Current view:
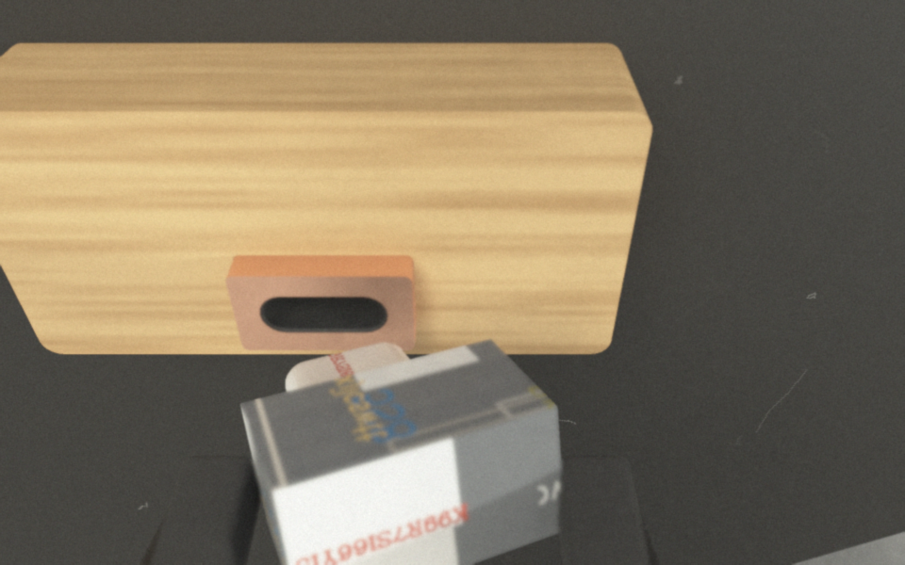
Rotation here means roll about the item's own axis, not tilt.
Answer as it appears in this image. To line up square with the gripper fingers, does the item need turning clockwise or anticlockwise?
Clockwise
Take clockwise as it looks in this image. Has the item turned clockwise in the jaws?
No
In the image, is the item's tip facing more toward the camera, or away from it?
Away
